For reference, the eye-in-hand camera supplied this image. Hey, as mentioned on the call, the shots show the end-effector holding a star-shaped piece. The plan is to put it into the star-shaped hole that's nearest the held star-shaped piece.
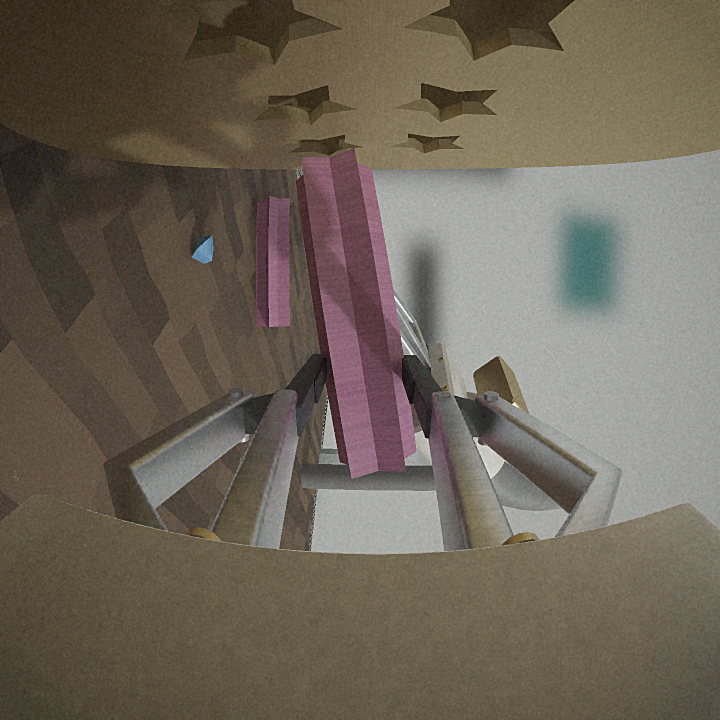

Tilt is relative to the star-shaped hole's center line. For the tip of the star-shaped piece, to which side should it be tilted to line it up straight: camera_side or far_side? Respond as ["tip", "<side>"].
["tip", "camera_side"]

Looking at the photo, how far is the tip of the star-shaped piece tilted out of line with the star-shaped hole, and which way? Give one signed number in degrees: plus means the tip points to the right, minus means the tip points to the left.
-6°

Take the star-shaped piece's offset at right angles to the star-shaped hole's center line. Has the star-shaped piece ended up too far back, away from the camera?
No

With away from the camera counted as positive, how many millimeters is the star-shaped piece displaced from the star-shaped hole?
-2.8 mm

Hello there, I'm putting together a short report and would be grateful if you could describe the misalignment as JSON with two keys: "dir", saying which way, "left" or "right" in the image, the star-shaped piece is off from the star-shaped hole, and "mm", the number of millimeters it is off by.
{"dir": "right", "mm": 3.5}
